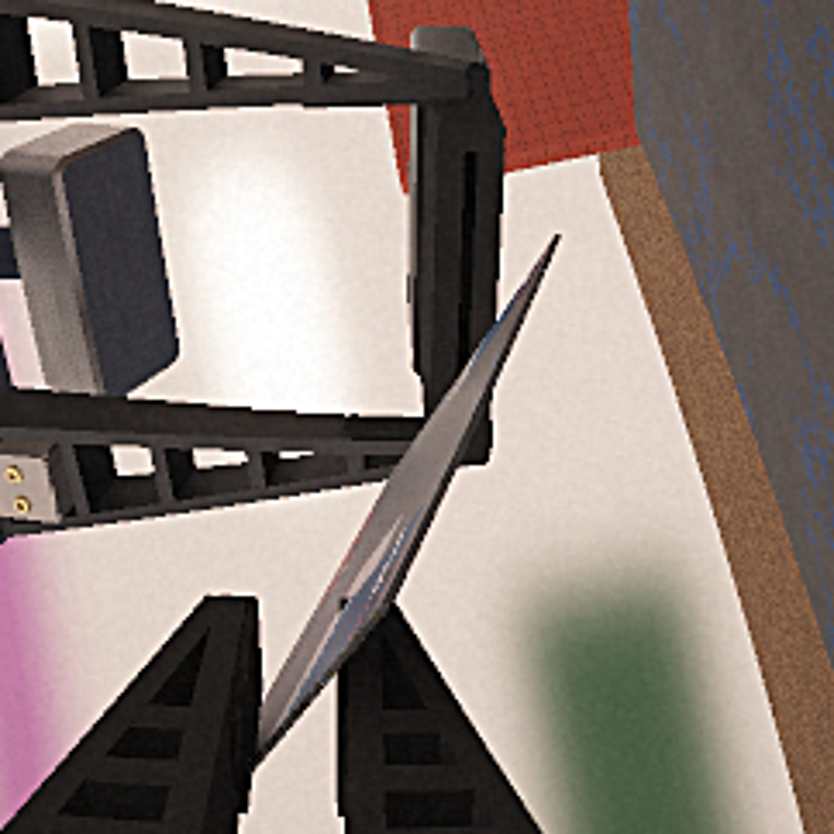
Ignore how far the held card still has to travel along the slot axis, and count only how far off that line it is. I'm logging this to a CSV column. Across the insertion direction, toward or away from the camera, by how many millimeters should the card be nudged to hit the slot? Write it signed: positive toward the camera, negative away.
3.8

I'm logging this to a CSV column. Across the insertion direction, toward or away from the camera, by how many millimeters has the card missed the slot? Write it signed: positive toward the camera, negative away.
-3.8

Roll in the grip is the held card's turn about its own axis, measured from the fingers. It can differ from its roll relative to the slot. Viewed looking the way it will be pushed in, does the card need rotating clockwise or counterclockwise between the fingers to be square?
counterclockwise

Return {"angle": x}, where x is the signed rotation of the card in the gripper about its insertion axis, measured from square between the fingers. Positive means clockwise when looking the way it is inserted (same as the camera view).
{"angle": 28}

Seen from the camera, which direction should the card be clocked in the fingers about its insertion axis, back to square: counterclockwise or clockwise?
counterclockwise

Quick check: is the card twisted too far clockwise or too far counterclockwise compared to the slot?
clockwise

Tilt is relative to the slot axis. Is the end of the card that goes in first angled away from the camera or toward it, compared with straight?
away

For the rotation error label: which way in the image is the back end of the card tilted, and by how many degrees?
Left, 18°

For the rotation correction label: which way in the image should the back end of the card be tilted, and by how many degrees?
Right, 18°

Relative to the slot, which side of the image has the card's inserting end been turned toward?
Right
